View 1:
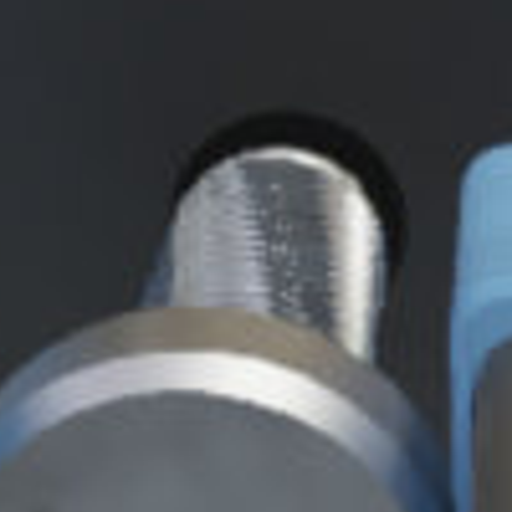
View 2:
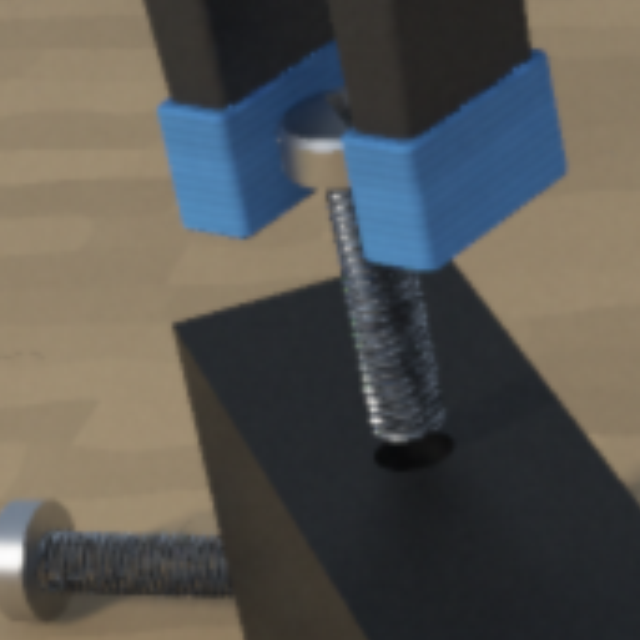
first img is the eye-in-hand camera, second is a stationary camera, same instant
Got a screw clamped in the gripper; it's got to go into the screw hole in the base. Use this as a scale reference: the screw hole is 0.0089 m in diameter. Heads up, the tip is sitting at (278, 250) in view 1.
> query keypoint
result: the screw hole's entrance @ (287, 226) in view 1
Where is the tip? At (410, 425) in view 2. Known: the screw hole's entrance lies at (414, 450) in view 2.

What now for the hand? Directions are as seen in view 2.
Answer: It's lined up and straight, so push it straight in.
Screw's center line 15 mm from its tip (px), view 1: (248, 375)
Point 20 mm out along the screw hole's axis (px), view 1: (248, 392)
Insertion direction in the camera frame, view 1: [-0.01, -0.29, 0.96]
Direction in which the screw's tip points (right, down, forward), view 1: [-0.01, -0.29, 0.96]
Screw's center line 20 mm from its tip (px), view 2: (376, 261)
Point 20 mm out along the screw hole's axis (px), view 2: (381, 287)
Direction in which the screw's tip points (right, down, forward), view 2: [0.11, 0.87, 0.48]
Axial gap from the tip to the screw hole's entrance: 3.2 mm
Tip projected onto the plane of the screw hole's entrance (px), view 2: (415, 450)
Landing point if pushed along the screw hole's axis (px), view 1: (284, 227)
